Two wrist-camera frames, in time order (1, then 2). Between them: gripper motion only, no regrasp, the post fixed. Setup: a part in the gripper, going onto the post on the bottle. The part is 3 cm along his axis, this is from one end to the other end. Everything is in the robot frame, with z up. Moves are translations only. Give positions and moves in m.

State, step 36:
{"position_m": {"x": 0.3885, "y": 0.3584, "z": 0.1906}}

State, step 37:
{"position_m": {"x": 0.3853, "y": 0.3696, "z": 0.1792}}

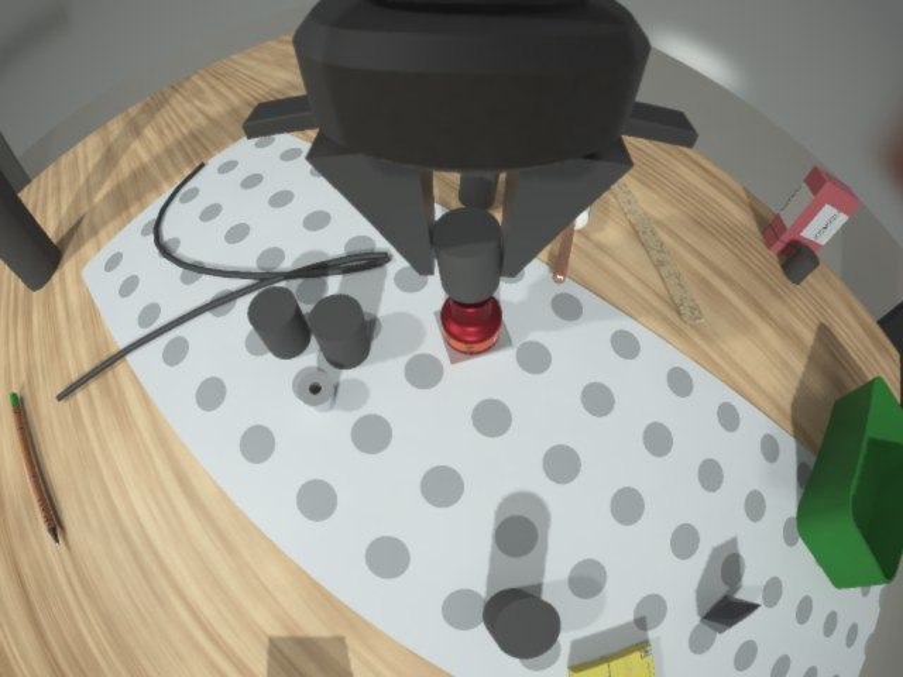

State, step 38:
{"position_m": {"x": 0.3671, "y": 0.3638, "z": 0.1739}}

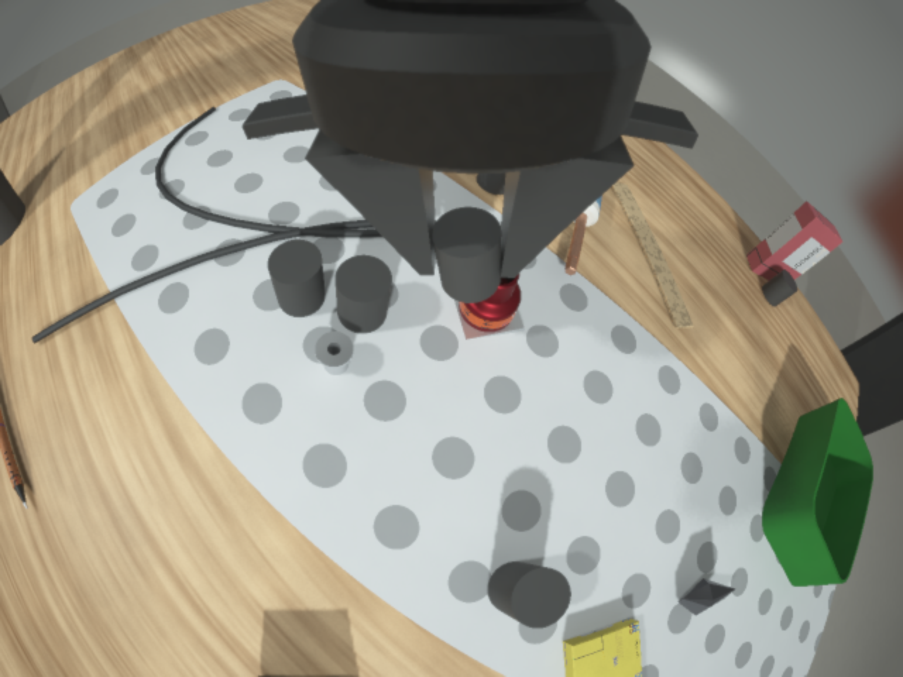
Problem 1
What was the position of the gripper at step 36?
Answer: {"x": 0.3885, "y": 0.3584, "z": 0.1906}

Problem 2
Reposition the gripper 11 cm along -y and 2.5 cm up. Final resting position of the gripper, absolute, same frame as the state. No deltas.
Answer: {"x": 0.3671, "y": 0.2538, "z": 0.1989}
